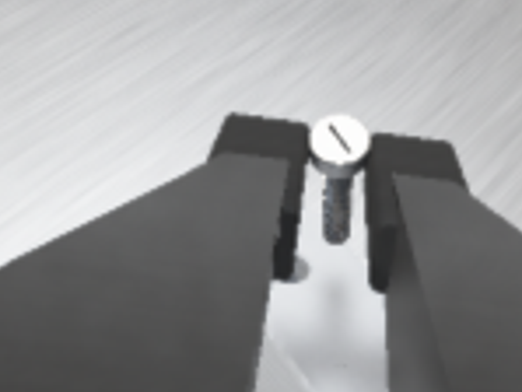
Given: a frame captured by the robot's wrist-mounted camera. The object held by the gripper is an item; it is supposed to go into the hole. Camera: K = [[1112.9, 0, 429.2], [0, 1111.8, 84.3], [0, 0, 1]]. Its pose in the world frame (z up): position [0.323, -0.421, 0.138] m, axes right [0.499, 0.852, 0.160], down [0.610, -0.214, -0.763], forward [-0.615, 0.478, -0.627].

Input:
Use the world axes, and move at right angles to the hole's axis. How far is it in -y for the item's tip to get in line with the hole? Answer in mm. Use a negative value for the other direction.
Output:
5.2
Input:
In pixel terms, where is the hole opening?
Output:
(290, 267)
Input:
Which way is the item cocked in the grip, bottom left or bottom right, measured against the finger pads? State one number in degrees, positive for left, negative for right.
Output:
-5
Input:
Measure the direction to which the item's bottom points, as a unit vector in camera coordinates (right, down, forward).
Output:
[-0.08, 0.61, 0.79]
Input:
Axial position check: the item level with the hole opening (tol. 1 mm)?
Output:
no
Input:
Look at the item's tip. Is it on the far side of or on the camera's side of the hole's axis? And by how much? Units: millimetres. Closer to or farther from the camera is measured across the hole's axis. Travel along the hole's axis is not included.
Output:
far side, 0.9 mm
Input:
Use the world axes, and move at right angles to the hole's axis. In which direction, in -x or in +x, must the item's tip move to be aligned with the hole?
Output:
-x
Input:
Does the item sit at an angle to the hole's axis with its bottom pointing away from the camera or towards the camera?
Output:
away
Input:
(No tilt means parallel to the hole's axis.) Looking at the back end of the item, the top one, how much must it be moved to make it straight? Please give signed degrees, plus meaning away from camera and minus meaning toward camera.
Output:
+13°
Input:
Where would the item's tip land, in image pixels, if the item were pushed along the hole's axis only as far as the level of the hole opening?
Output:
(330, 267)
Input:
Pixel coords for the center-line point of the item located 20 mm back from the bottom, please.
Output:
(339, 152)
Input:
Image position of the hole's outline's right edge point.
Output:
(310, 269)
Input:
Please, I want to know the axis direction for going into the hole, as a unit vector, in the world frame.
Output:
[0.00, 0.00, -1.00]
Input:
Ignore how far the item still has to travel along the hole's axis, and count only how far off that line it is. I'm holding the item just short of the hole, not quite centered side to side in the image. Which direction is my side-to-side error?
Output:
Rightward.
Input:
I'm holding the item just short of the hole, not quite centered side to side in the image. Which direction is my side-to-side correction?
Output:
Leftward.
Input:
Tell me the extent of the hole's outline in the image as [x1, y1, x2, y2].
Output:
[271, 252, 310, 282]
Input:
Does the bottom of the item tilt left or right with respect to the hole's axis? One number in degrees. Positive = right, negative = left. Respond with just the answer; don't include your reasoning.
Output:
4
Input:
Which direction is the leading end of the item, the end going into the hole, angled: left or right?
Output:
right
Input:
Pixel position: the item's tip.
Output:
(336, 234)
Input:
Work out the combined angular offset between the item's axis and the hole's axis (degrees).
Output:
13°
